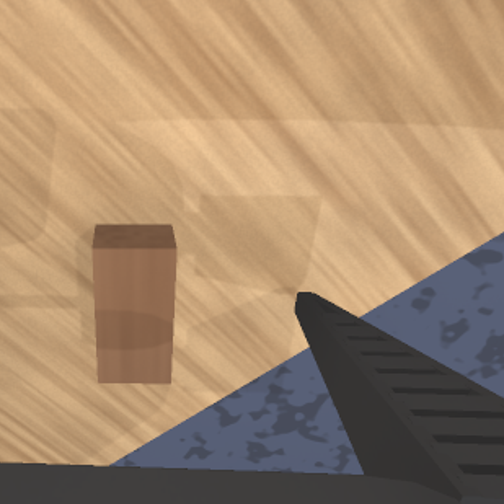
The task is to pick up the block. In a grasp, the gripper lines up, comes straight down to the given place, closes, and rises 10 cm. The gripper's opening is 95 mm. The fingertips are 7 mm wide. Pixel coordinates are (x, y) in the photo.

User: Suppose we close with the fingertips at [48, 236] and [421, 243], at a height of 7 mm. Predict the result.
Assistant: It slips out as the fingers close.
